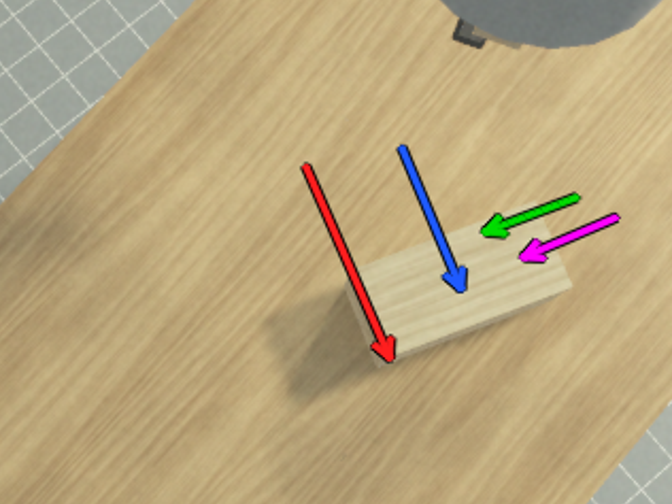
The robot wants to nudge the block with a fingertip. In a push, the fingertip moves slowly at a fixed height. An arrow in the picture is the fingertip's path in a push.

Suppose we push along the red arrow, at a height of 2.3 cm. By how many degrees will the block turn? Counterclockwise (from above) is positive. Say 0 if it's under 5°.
40
